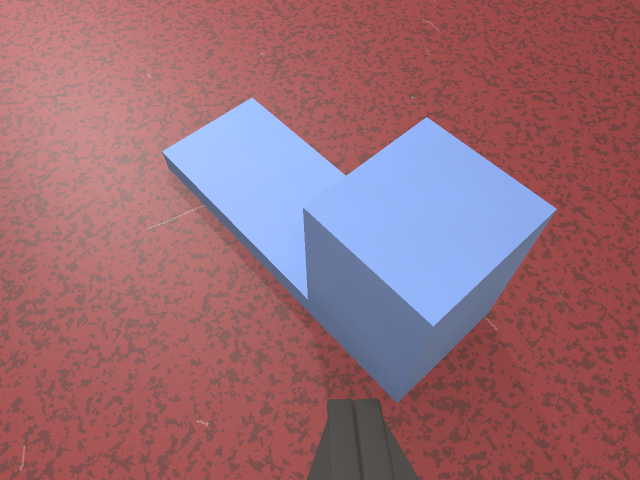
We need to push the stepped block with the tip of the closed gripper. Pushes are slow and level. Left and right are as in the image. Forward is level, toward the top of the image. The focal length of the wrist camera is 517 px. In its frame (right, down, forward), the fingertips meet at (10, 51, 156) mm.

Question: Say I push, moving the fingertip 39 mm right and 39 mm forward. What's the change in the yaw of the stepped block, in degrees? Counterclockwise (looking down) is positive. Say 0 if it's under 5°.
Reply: 28

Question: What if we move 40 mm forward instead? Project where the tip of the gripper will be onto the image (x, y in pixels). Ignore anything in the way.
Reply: (349, 289)

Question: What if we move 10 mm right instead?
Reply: (385, 410)

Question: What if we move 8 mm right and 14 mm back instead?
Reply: (384, 458)

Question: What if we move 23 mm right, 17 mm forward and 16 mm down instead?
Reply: (417, 372)
